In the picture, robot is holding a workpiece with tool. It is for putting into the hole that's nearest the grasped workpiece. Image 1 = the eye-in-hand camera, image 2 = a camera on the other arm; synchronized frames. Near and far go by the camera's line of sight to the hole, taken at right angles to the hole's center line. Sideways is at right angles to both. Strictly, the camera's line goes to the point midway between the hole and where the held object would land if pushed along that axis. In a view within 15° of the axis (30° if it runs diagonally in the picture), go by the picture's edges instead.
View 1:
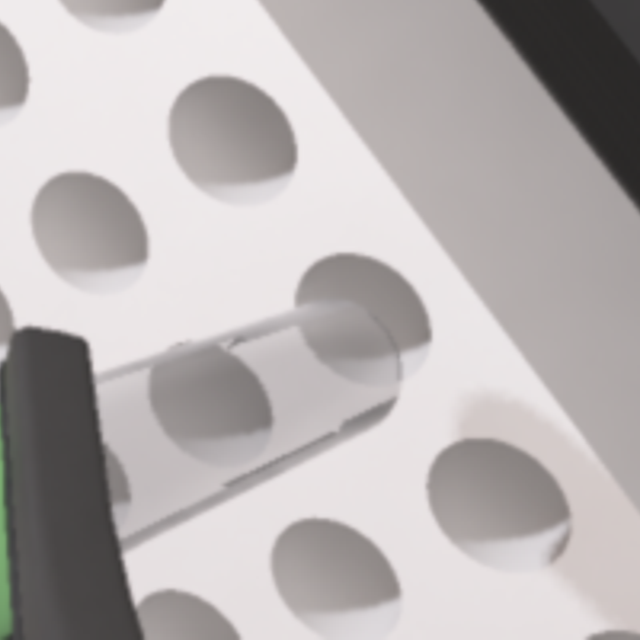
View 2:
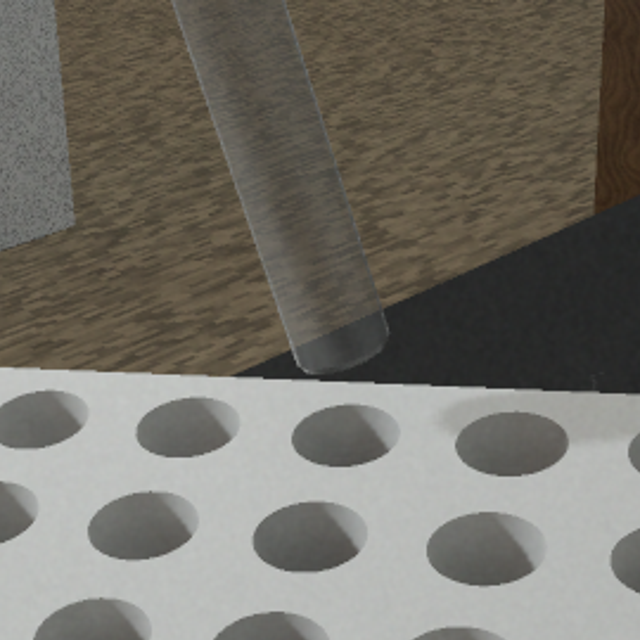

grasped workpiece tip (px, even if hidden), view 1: (342, 364)
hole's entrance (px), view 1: (361, 319)
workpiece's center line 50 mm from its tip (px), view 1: (111, 459)
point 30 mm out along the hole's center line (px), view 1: (260, 464)
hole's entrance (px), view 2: (345, 435)
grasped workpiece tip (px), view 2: (344, 354)
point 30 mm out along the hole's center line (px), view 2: (330, 238)
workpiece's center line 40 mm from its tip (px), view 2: (248, 61)
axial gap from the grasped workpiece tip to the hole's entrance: 11.6 mm
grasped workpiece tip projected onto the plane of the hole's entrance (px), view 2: (350, 426)
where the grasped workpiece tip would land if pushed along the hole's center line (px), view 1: (378, 312)
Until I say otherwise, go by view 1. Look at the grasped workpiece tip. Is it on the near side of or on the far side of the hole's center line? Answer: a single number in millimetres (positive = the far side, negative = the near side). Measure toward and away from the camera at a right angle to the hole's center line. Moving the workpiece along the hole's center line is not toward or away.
-2.0
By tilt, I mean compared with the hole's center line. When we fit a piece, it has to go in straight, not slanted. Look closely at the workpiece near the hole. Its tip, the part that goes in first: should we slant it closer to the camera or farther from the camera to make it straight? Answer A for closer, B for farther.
A
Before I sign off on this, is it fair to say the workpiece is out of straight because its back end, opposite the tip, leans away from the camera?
No
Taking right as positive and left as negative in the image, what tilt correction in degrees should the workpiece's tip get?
-12°
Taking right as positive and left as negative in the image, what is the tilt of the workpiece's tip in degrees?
12°
